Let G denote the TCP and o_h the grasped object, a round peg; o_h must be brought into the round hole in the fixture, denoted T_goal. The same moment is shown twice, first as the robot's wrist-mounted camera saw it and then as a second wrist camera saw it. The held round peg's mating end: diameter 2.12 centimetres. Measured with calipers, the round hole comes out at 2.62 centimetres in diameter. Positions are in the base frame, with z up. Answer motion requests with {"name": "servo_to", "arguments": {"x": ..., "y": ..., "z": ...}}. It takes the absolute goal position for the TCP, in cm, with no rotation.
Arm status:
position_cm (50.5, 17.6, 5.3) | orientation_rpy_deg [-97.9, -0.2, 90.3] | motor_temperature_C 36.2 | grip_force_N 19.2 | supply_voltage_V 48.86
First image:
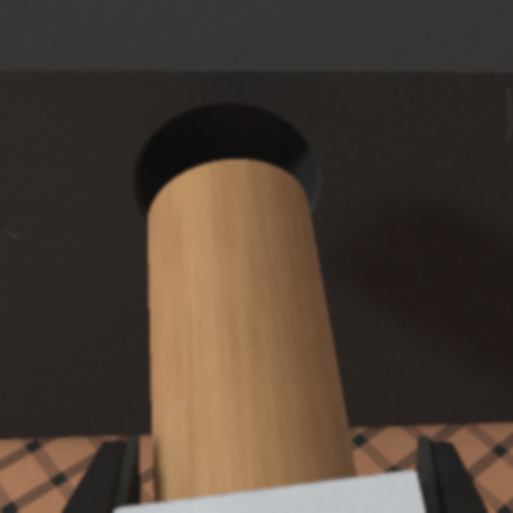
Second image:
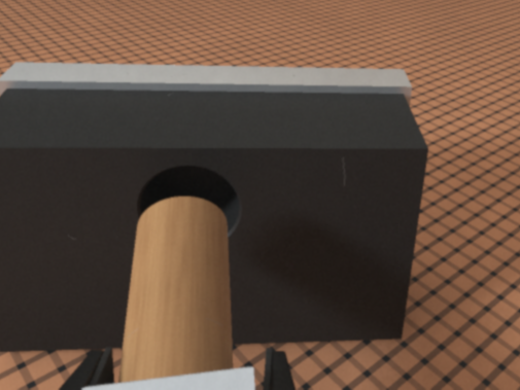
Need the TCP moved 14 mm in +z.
{"name": "servo_to", "arguments": {"x": 50.5, "y": 17.6, "z": 6.7}}
